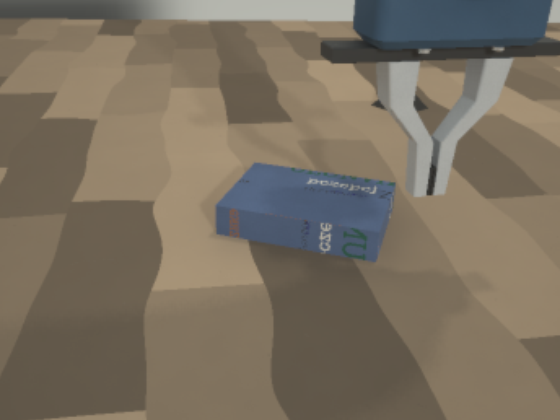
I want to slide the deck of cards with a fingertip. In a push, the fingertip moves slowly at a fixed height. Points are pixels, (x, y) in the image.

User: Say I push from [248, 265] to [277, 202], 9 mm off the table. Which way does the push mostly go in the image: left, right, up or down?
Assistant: up

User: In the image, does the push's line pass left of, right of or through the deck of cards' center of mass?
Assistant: Left of it

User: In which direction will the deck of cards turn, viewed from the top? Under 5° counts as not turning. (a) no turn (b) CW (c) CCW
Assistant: b
